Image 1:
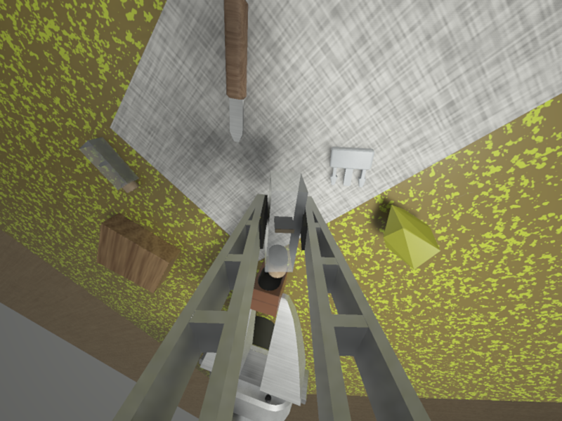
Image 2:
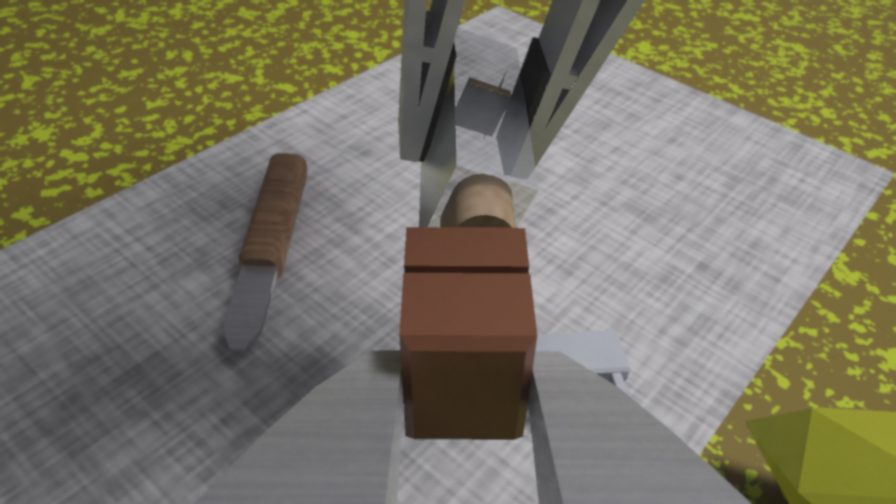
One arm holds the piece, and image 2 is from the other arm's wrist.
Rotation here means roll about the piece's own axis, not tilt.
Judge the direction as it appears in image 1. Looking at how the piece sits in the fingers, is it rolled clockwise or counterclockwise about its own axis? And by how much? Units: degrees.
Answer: counterclockwise, 6 degrees
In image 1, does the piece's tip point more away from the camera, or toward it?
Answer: away
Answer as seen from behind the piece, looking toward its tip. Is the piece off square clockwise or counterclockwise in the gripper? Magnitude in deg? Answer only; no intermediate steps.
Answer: counterclockwise, 6 degrees
